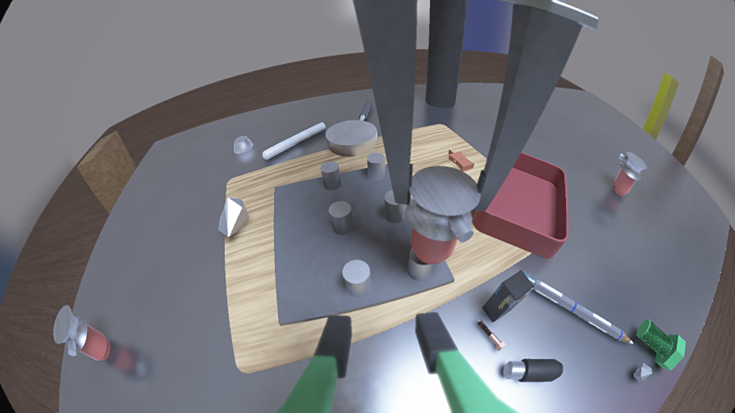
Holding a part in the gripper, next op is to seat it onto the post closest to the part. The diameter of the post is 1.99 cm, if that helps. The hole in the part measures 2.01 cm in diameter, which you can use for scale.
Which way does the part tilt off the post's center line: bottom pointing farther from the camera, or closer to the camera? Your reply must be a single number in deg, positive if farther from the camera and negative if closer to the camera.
1

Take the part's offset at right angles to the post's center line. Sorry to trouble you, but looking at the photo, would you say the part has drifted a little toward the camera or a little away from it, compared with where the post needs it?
away

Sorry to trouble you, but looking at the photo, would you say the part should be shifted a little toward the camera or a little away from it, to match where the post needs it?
toward
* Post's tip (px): (422, 254)
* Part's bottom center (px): (431, 250)
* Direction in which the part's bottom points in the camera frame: [0.04, 0.70, 0.71]
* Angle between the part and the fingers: 0°
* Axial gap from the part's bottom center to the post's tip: 4.2 mm
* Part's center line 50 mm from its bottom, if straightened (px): (442, 202)
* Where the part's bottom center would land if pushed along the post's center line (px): (430, 253)
